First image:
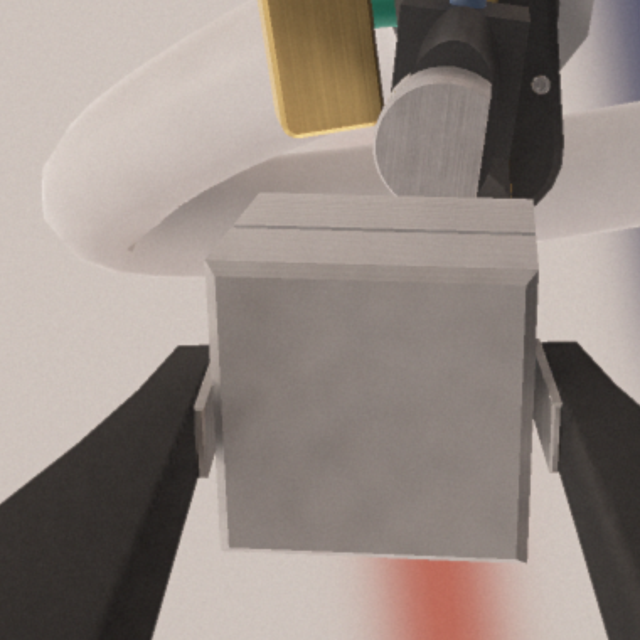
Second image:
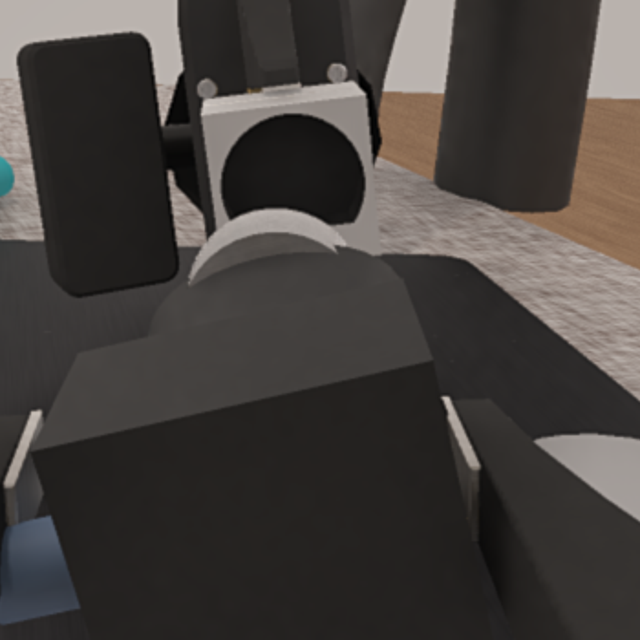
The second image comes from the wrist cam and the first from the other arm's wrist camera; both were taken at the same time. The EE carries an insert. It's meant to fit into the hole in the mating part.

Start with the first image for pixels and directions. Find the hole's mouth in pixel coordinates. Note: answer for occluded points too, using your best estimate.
x=395, y=323

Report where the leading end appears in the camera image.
x=442, y=149

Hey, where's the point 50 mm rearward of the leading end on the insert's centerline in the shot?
x=455, y=85

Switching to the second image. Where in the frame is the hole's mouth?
x=293, y=186

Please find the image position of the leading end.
x=276, y=293

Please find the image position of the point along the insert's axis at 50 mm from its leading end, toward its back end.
x=275, y=444

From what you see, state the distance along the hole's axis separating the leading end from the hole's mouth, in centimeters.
6.2 cm

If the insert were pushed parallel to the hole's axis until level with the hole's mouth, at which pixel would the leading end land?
x=263, y=199

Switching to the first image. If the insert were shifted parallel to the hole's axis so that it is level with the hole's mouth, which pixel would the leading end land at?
x=411, y=276

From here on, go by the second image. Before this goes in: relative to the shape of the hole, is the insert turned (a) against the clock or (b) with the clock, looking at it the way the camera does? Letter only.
a

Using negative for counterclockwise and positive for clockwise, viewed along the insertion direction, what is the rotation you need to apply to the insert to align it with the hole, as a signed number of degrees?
+6.7°

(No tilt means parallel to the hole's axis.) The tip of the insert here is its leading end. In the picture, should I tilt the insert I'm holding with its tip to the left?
Yes

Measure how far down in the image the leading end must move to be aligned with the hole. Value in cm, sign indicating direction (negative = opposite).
-0.2

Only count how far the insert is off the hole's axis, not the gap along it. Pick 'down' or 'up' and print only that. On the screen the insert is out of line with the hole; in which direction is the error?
down

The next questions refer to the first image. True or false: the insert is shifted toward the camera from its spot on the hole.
True

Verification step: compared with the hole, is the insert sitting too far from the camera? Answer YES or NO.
NO
